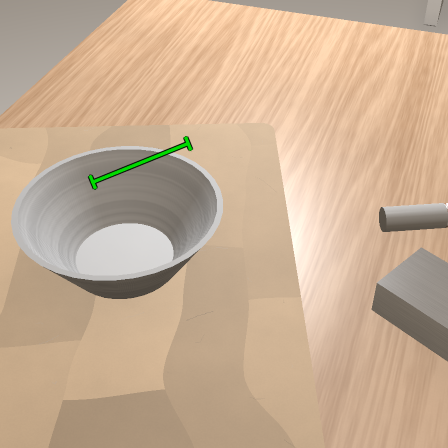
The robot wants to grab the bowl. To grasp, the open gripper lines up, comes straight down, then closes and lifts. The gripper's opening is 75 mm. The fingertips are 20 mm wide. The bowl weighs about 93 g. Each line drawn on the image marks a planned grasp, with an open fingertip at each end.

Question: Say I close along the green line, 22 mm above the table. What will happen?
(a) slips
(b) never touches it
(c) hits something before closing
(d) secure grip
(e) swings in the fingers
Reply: c
